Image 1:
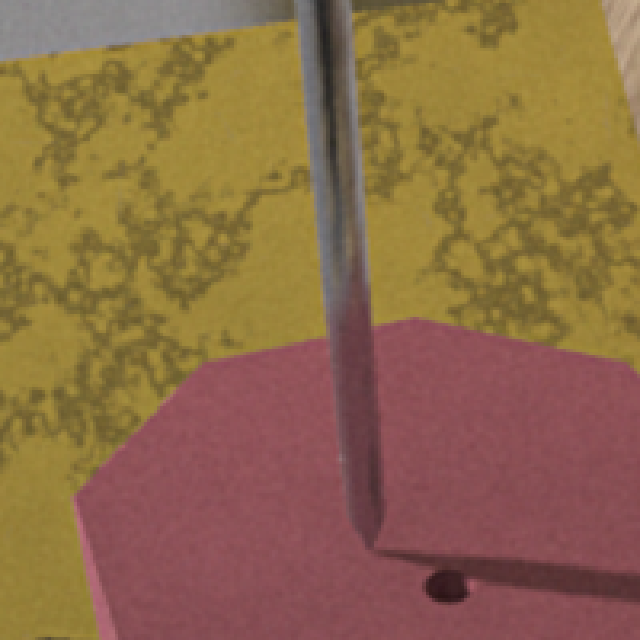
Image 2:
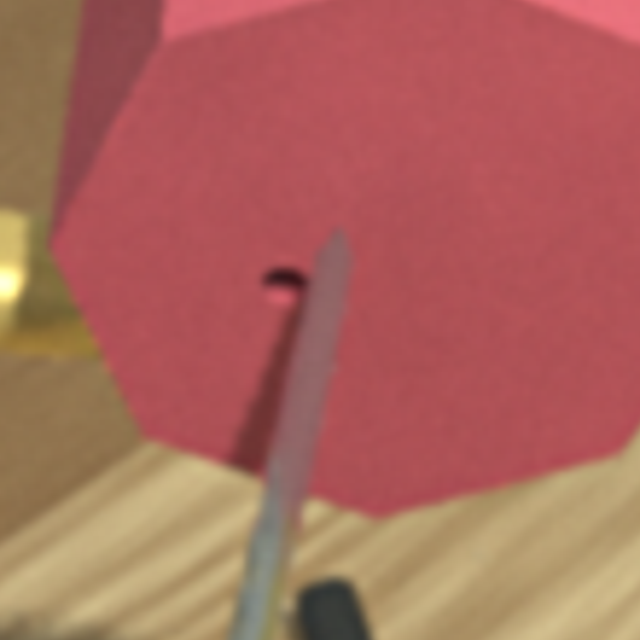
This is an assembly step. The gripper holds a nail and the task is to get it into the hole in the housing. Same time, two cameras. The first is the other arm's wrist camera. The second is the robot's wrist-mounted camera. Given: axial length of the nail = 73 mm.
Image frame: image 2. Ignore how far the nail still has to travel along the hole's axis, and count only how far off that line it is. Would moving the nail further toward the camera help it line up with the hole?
No

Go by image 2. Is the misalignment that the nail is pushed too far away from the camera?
No

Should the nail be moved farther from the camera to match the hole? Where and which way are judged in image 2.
Yes

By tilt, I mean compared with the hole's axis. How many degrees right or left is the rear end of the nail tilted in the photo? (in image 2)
8° left.

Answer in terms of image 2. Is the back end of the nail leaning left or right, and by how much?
Left, 8°

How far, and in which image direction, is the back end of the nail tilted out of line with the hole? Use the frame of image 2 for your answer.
8° to the left

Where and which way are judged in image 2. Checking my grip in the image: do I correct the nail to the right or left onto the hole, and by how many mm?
Left, 3.4 mm

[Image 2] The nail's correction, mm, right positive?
-3.4 mm

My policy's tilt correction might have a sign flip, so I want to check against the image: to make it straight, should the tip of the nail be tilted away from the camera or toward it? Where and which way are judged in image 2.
The tip should be tilted toward the camera.

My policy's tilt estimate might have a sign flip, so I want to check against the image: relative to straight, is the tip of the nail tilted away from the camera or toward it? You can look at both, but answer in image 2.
The tip is tilted away from the camera.

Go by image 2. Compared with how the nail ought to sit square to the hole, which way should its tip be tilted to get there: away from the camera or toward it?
Toward it
